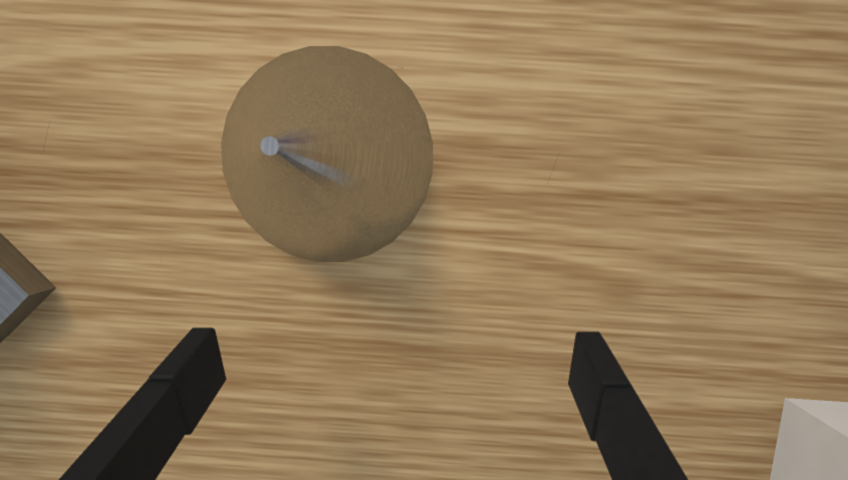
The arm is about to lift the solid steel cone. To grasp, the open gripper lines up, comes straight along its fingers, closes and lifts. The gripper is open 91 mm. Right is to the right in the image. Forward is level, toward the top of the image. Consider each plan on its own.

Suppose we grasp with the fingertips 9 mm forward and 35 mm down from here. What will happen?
The fingers miss it, and close on air.

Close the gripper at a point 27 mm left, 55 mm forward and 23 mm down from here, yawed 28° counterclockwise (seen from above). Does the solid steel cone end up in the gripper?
No.

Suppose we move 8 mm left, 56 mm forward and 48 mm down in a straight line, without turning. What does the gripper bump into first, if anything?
The solid steel cone
